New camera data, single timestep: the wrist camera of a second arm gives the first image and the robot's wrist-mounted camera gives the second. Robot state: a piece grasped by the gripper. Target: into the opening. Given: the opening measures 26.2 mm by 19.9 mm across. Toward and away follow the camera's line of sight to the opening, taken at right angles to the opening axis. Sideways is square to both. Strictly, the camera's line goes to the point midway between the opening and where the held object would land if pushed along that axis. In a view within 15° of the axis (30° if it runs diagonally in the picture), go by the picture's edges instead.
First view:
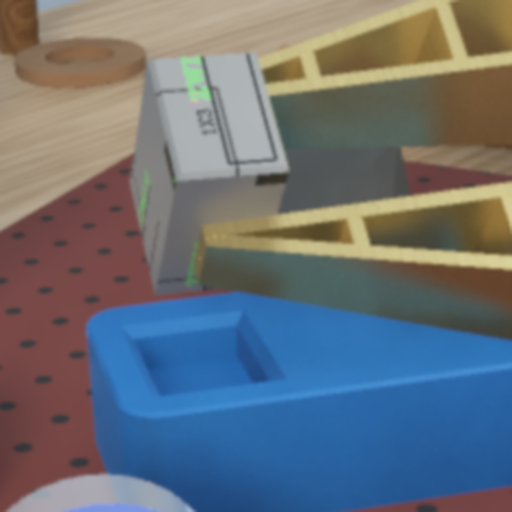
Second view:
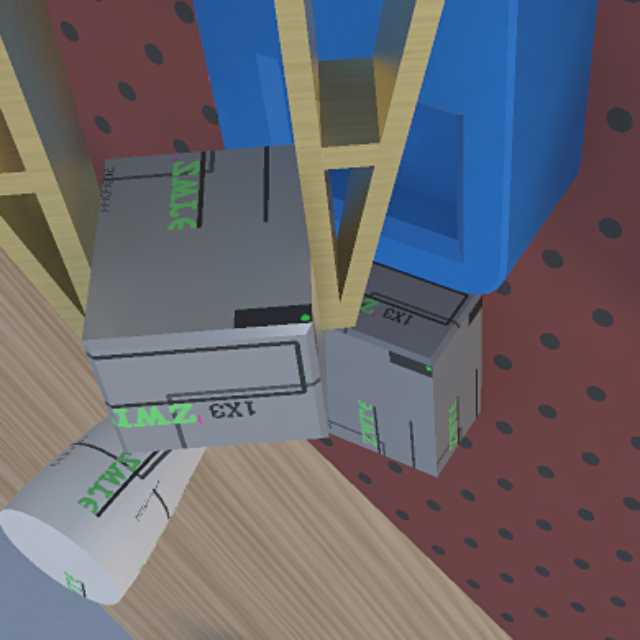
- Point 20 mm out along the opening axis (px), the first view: (196, 246)
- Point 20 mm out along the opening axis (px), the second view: (284, 257)
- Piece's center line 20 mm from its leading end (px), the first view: (207, 163)
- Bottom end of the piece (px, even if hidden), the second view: (219, 209)
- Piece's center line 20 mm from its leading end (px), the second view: (215, 317)
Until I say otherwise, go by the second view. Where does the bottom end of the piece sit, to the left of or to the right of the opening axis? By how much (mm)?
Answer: 9.9 mm left
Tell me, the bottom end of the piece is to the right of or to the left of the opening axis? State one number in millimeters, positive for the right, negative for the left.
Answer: -9.9
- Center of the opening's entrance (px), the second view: (363, 162)
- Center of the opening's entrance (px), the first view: (200, 351)
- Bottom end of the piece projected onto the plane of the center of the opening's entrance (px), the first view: (195, 325)
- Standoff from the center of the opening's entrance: 17.6 mm
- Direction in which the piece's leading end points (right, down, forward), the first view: [-0.12, 0.42, 0.90]
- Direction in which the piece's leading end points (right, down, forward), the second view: [-0.05, -0.83, 0.55]
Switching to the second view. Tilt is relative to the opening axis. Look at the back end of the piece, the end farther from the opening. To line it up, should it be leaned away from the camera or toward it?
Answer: Away
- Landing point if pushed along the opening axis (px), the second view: (291, 129)
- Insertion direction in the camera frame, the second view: [0.49, -0.76, 0.42]
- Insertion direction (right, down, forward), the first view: [0.04, 0.83, 0.55]
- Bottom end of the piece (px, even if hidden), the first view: (191, 235)
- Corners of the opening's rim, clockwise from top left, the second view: (270, 69), (448, 124), (450, 249), (291, 194)
